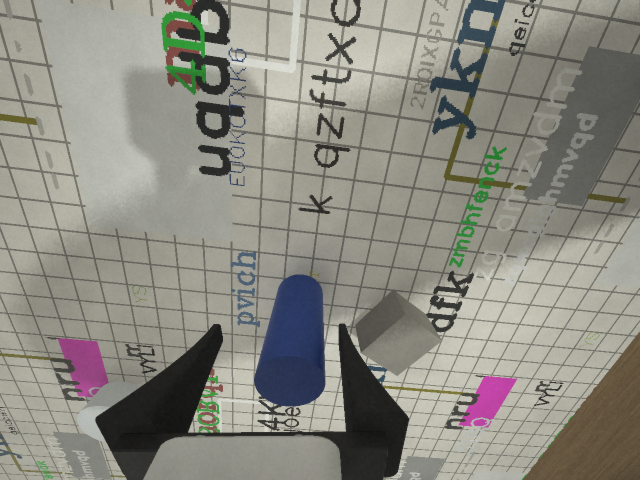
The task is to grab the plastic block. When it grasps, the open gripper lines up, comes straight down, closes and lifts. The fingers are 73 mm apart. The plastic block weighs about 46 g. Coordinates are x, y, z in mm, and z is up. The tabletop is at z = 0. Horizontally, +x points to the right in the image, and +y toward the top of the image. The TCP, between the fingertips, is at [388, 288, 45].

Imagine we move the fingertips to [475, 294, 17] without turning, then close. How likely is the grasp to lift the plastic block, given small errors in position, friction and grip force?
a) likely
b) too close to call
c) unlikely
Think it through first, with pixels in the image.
Open fingertips: [355, 296] and [456, 296]
Their height above the table: 17 mm
Way in: clear.
The fingers overlap it by 13 mm from their tips.
They meet a corner or a slope.
That's too steep for friction to hold.
Answer: c
